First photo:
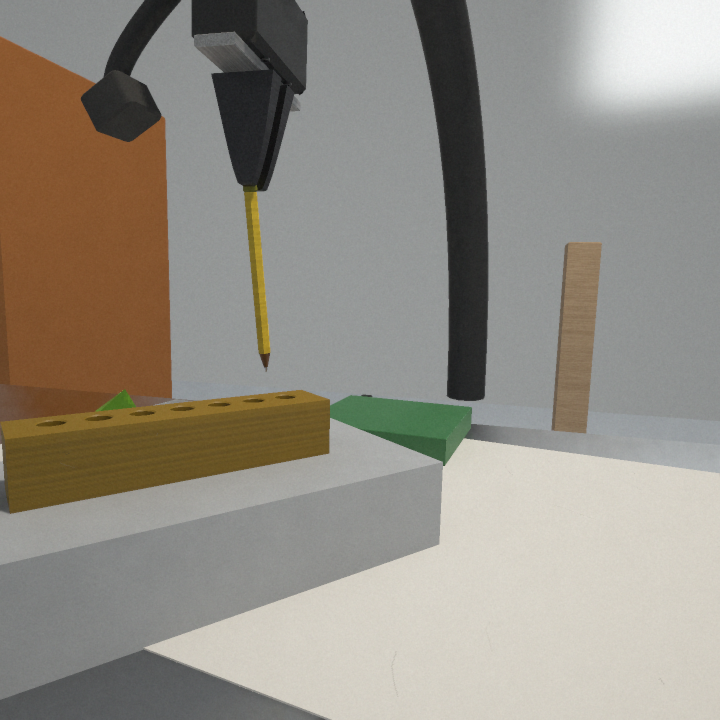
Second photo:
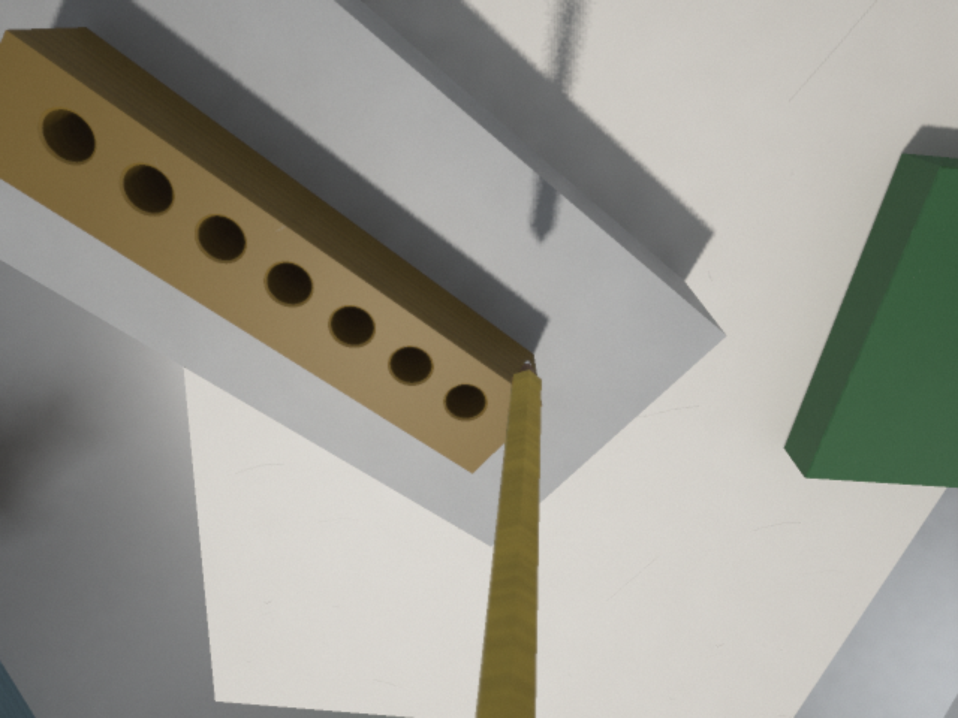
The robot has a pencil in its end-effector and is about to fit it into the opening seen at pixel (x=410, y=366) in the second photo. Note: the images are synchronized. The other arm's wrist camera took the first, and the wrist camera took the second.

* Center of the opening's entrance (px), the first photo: x=253, y=400
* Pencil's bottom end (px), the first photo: x=266, y=371
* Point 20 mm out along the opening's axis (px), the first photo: x=253, y=365
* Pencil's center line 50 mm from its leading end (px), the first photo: x=259, y=292
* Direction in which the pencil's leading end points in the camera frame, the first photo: [0.05, 0.97, 0.22]
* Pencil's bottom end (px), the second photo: x=527, y=362
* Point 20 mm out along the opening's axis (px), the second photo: x=403, y=403
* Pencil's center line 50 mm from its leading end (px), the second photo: x=520, y=473
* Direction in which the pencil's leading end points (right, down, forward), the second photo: [0.09, -0.45, 0.89]
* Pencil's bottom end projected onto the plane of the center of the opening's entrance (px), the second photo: x=524, y=343
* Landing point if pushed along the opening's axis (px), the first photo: x=266, y=388
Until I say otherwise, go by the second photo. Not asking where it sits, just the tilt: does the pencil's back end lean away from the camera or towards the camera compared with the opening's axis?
Towards
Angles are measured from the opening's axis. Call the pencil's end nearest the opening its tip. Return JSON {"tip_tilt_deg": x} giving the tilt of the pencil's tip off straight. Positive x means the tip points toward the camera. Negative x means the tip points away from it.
{"tip_tilt_deg": -2}
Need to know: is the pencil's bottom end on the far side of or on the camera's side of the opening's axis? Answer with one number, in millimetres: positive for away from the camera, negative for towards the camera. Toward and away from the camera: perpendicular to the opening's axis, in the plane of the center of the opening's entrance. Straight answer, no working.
-8.8
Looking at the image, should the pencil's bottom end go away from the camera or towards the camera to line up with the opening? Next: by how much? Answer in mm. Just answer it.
Away, 8.8 mm
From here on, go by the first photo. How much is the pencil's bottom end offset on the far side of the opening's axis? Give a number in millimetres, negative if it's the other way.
33.3
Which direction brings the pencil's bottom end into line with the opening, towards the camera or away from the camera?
Towards
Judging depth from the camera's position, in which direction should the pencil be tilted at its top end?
Away from the camera's position
